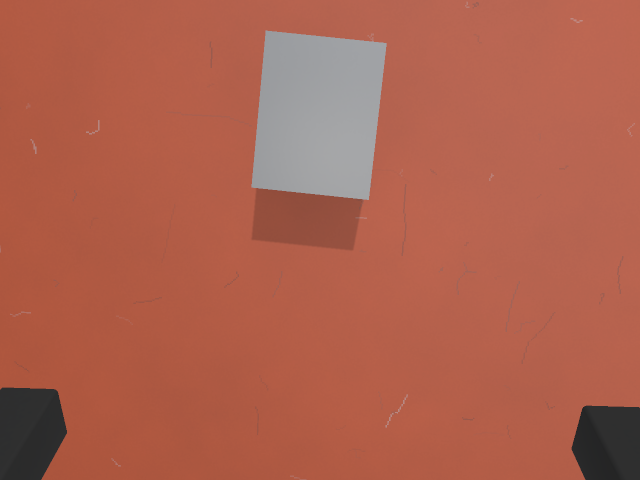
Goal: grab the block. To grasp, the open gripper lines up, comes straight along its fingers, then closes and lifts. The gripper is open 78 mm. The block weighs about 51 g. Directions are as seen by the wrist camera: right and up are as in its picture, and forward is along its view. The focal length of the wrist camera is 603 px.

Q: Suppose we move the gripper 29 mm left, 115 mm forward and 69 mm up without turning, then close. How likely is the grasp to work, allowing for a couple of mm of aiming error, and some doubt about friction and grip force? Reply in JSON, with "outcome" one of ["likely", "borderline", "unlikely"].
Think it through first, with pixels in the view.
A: Open fingertips: (120, 117) and (347, 122)
Their height above the table: 12 mm
Way in: a finger hits the block at (373, 156).
Answer: {"outcome": "unlikely"}
